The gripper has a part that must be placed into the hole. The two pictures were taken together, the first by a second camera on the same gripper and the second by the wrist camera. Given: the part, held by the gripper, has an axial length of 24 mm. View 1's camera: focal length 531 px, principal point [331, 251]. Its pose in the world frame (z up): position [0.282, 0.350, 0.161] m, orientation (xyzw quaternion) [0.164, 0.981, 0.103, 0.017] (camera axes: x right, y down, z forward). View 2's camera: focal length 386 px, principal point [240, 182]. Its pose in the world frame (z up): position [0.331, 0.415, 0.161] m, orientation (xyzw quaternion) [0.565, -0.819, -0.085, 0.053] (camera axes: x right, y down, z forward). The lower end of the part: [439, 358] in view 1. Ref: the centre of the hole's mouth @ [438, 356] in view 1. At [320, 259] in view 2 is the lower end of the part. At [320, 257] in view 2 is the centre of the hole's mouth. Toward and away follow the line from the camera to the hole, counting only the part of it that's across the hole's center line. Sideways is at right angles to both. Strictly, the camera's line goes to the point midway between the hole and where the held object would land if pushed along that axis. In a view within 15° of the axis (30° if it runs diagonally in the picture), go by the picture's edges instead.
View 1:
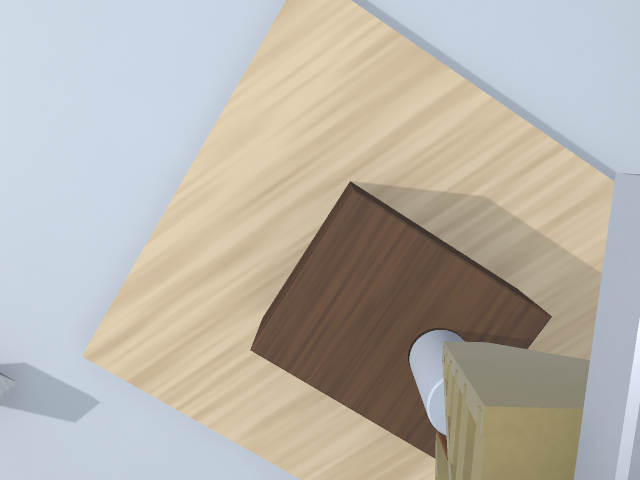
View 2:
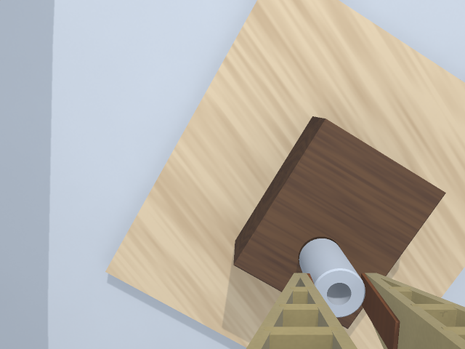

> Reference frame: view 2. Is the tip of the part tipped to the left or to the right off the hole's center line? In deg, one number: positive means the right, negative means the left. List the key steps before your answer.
Tip at [320, 259]
20 mm back along its center line: [335, 286]
If it were straight, that would be at [334, 286]
The difference has a component of 0.5 px to the right
At about 3.51 px/mm, that's 0.5 / 3.51 = 0.1 mm
Its back end leans asin(0.1 / 20) = 0° that way
=> 0

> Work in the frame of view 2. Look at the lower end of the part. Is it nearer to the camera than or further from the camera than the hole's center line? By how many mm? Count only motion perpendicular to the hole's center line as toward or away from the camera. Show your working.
View 2: tip at [320, 259], hole at [320, 257]
View 1: tip at [439, 358], hole at [438, 356]
Let g be the gap along the axis, d the offset away from view 2's camera, and s the offset to the right in view 2
s ≈ 0.0 mm
In view 2 it looks 0.6 mm out along the axis: 0.42 g + 0.91 d = 0.6
In view 1 it looks 0.1 mm across the axis (right is positive): 1.0 d + 0.02 s = 0.1
Solving: g = 1.2 mm, d = 0.1 mm
=> Further, 0.1 mm
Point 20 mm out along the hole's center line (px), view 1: [456, 394]
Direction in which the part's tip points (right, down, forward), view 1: [0.00, -0.20, 0.98]
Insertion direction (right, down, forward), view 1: [0.00, -0.21, 0.98]
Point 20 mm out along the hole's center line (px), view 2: [333, 284]
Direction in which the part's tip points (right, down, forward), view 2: [0.00, -0.20, 0.98]
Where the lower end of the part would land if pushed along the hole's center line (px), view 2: [320, 257]
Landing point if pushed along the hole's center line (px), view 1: [438, 356]
